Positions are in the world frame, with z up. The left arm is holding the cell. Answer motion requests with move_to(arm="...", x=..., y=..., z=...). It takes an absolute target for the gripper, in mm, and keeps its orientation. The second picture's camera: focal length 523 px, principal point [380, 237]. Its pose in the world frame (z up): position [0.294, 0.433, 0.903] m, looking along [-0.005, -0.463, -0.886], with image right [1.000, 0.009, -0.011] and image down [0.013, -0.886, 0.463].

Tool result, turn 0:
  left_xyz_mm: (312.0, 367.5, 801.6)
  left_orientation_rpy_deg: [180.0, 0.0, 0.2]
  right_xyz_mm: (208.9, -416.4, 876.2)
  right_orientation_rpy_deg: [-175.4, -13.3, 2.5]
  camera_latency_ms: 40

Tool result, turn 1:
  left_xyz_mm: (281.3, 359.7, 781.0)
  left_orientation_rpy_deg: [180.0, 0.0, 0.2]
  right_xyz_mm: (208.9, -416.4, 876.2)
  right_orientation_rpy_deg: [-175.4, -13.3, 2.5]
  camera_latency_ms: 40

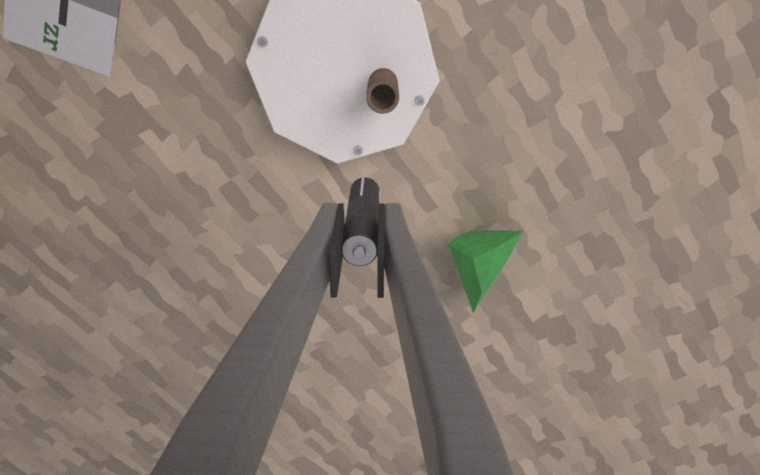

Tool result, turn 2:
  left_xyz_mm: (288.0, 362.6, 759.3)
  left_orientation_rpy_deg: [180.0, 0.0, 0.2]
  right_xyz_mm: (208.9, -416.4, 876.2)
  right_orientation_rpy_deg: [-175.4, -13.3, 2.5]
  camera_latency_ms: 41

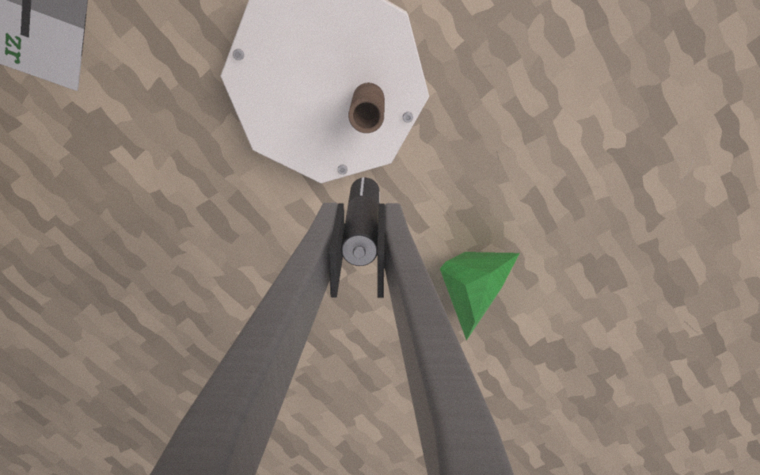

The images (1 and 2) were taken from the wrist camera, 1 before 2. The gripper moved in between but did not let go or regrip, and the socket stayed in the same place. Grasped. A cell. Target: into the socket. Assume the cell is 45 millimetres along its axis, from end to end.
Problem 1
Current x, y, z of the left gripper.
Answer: (288.0, 362.6, 759.3)

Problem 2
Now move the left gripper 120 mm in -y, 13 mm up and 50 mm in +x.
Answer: move_to(arm="left", x=338.0, y=242.6, z=772.3)

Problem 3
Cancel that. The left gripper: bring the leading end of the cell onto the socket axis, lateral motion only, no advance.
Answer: move_to(arm="left", x=287.0, y=377.9, z=759.3)
